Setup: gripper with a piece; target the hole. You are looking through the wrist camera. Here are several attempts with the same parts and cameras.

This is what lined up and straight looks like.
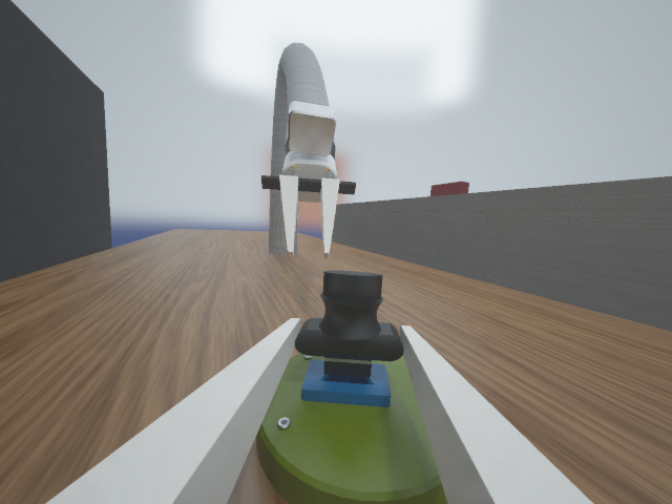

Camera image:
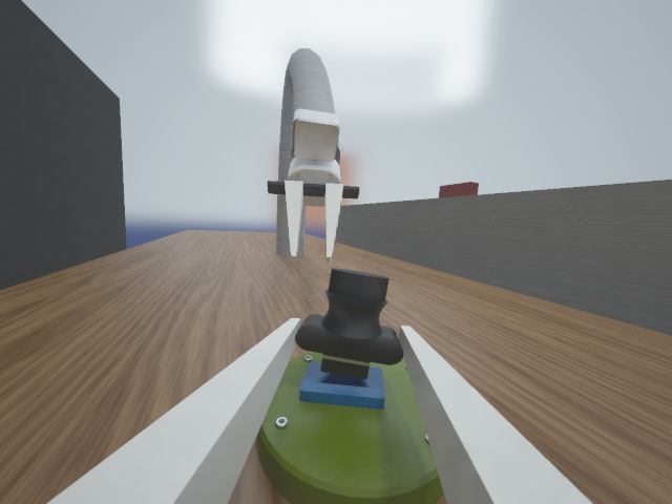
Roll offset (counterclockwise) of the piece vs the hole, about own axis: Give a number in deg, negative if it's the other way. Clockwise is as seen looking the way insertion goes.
1.1

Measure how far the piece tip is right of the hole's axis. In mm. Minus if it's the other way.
-0.1

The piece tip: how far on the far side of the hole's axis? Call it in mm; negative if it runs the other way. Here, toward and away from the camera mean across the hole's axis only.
-4.9
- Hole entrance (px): (343, 378)
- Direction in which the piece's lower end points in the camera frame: [-0.16, 0.98, 0.08]

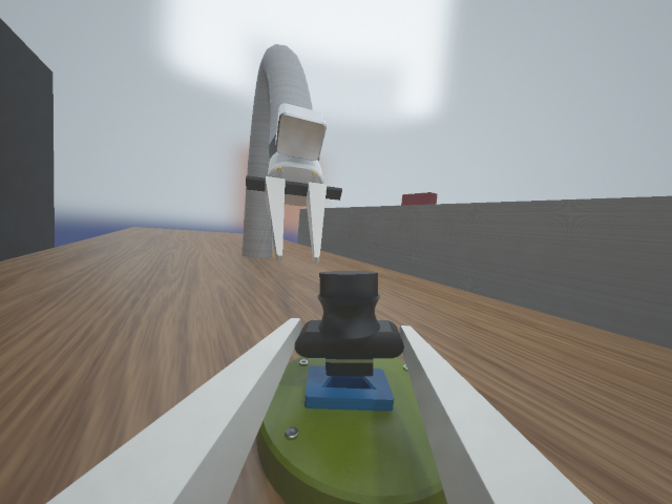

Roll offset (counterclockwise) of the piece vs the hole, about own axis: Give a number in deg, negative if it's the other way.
-6.4

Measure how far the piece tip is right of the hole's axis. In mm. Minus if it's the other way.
0.1

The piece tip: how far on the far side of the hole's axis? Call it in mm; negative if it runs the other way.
-0.1
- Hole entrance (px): (348, 381)
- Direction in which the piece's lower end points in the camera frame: [0.01, 1.00, 0.10]

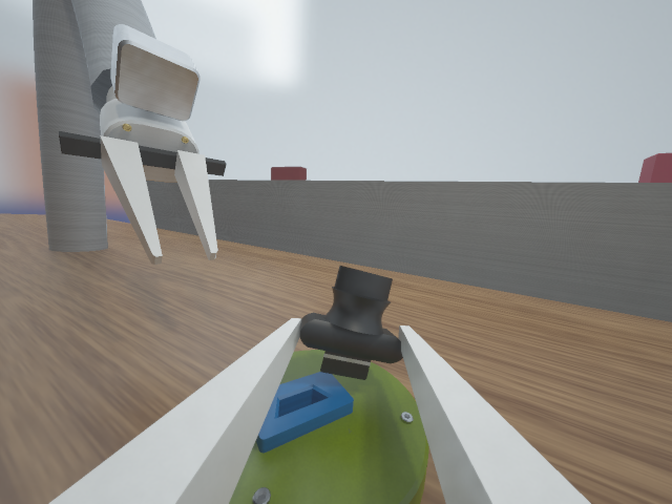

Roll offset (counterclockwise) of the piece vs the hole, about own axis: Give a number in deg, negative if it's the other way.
-24.9

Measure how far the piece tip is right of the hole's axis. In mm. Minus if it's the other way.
16.1

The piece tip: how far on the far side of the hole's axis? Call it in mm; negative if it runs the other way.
9.8
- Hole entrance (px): (300, 398)
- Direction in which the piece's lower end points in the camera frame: [-0.25, 0.97, -0.08]

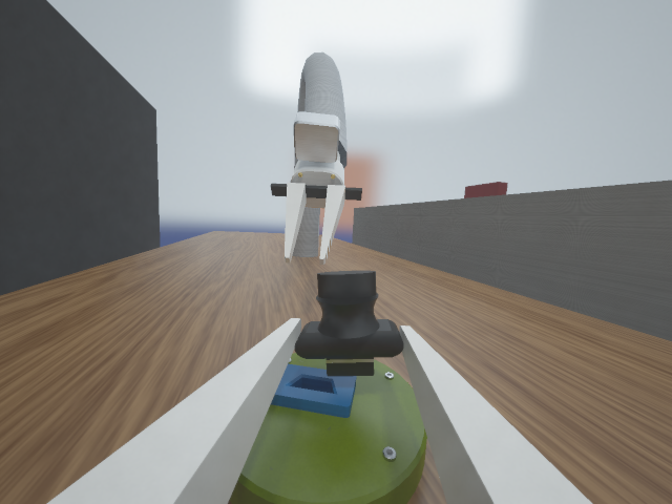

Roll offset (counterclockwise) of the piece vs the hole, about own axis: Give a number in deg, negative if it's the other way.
7.3

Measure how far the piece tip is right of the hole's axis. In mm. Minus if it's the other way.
16.2

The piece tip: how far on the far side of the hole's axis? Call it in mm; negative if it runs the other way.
-2.7
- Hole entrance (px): (314, 382)
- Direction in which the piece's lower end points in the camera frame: [0.05, 0.99, 0.09]

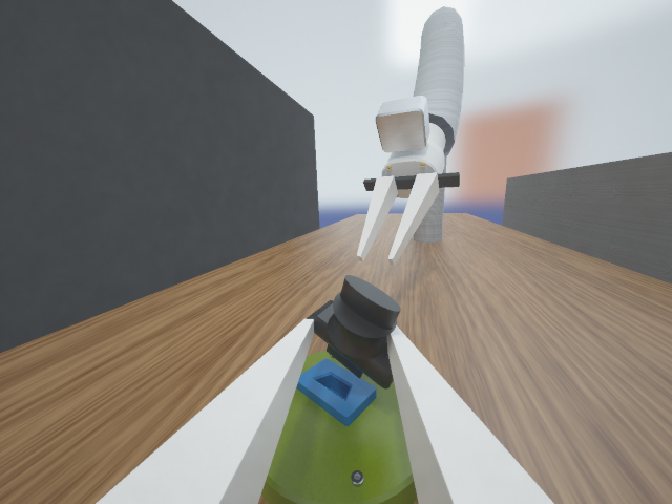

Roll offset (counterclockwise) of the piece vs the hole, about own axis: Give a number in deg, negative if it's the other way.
7.4

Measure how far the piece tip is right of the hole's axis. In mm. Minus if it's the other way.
6.4

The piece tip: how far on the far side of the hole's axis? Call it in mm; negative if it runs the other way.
-3.8
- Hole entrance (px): (334, 383)
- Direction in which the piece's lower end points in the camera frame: [-0.21, 0.81, 0.54]

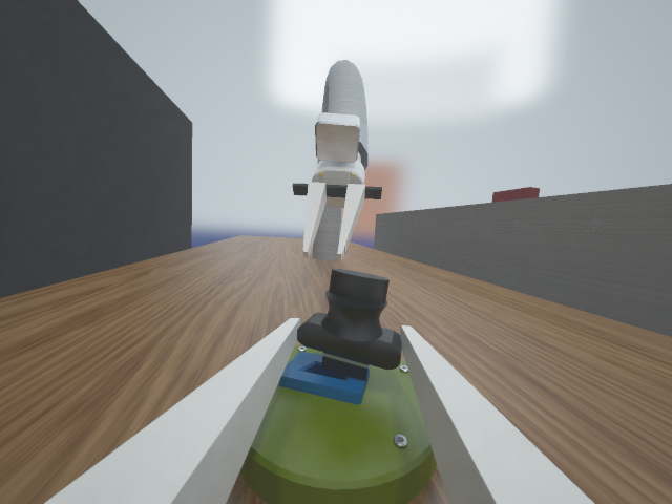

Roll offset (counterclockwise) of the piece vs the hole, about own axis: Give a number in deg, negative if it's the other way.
0.0

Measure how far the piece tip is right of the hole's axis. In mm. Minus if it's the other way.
8.4

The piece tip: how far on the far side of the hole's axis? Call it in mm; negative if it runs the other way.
-1.7
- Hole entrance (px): (326, 369)
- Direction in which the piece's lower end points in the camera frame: [-0.14, 0.98, 0.14]

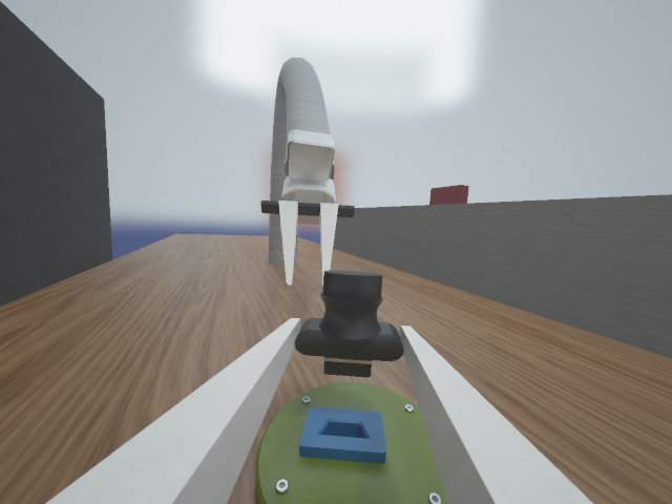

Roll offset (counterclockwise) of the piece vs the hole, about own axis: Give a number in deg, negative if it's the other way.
0.0

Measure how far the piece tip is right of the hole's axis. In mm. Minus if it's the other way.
0.0

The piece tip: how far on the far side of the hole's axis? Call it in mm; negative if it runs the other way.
0.1
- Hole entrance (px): (344, 427)
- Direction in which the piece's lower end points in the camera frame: [-0.06, 0.99, 0.11]
